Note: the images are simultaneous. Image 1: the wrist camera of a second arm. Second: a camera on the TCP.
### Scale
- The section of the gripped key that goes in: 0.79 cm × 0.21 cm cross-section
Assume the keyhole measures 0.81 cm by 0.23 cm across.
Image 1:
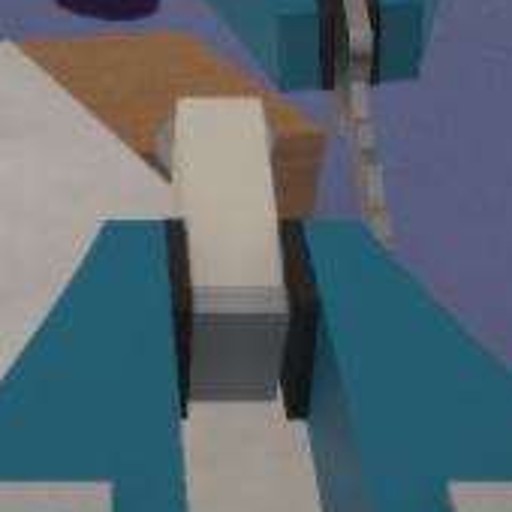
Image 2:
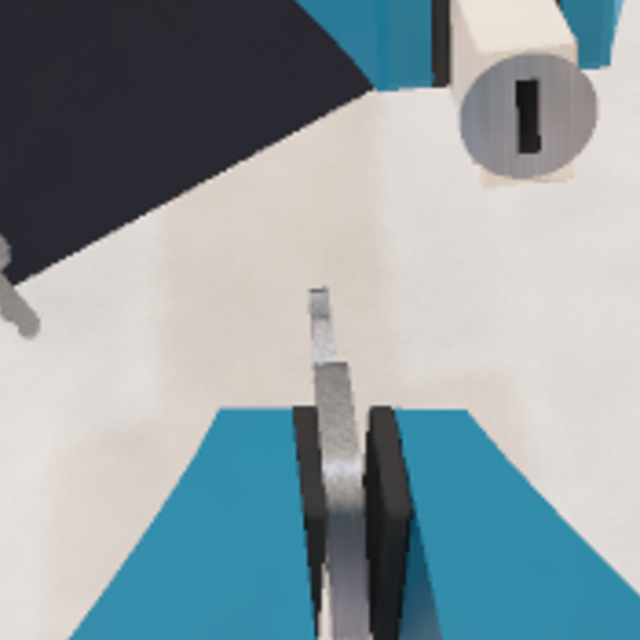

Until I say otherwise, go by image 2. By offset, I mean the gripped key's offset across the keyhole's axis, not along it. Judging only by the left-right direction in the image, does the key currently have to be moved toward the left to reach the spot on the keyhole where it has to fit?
No
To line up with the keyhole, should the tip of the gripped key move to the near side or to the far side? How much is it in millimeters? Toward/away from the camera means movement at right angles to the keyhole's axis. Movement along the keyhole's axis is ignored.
Near side, 15 mm
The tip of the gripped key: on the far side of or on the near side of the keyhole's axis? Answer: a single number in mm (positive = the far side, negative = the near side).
+15
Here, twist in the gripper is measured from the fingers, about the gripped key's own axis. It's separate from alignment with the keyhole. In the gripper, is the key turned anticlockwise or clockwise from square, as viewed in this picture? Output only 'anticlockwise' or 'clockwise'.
anticlockwise
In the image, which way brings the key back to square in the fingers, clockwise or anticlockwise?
clockwise
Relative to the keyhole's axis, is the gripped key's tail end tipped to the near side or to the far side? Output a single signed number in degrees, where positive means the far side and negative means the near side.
-1.8
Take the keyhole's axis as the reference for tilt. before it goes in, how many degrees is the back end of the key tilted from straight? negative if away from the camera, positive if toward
+1.8°
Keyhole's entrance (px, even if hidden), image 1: (215, 143)
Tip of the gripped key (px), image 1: (382, 244)
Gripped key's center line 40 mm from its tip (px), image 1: (343, 33)
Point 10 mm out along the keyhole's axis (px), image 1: (209, 86)
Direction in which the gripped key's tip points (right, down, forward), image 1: [-0.01, 0.71, -0.71]
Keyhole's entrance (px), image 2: (528, 116)
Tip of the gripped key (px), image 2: (318, 297)
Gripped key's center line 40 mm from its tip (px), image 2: (343, 528)
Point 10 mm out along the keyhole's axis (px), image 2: (546, 161)
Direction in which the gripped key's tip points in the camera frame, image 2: [0.02, -0.49, 0.87]
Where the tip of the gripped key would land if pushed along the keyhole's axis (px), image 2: (318, 296)
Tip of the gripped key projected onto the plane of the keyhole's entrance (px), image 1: (382, 245)
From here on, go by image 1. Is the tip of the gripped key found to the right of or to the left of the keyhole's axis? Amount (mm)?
Right, 18 mm
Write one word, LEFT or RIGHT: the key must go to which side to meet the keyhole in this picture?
LEFT
